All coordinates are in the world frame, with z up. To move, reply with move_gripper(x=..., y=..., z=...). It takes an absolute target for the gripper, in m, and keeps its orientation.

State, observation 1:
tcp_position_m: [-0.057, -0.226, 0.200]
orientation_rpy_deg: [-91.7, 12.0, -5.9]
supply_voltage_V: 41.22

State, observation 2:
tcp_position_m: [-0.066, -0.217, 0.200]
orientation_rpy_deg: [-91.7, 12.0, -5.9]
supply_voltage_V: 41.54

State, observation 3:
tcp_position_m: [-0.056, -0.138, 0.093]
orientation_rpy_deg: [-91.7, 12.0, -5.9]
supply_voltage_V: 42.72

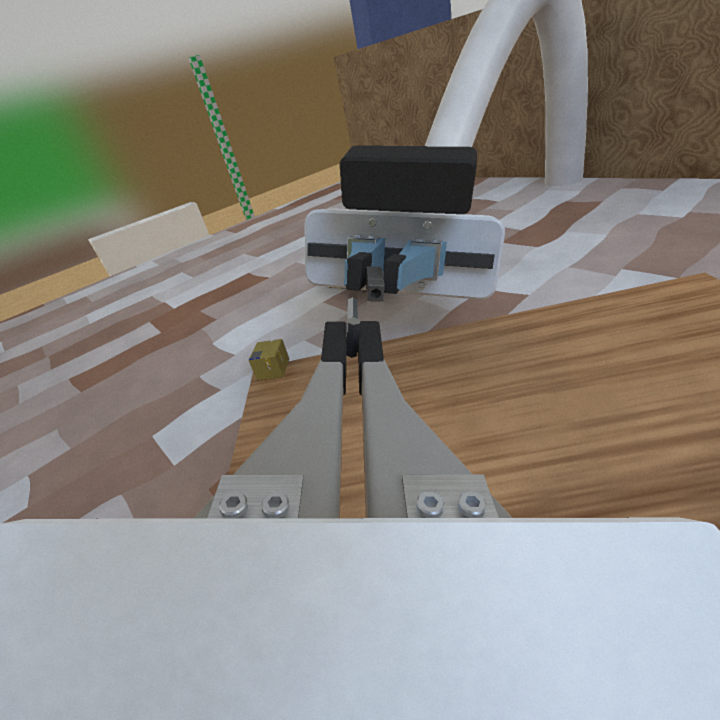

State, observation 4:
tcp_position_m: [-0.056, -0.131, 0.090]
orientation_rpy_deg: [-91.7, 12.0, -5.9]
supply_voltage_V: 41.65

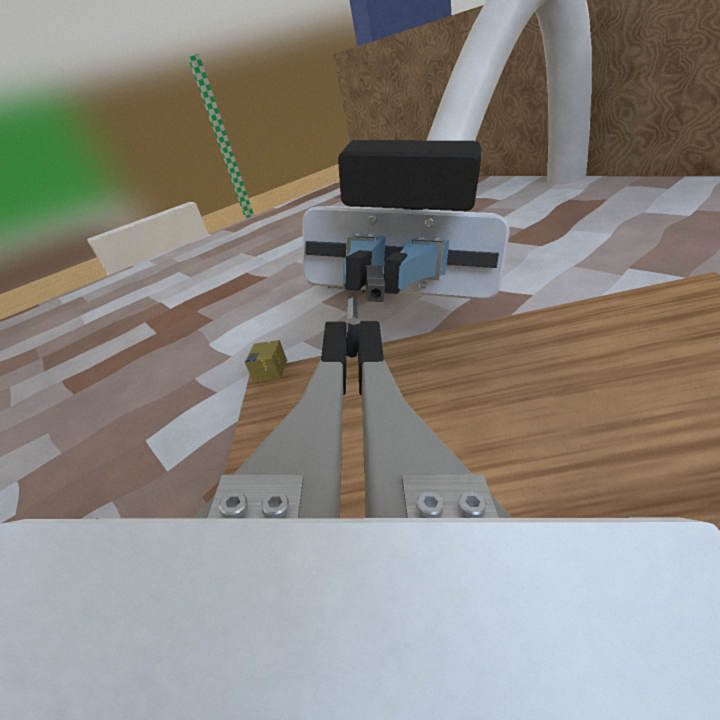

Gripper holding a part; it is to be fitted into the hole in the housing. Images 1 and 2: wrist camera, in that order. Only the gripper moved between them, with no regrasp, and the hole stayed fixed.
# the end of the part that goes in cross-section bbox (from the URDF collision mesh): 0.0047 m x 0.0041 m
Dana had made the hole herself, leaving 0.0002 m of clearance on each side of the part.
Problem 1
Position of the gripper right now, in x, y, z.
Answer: [-0.056, -0.131, 0.090]
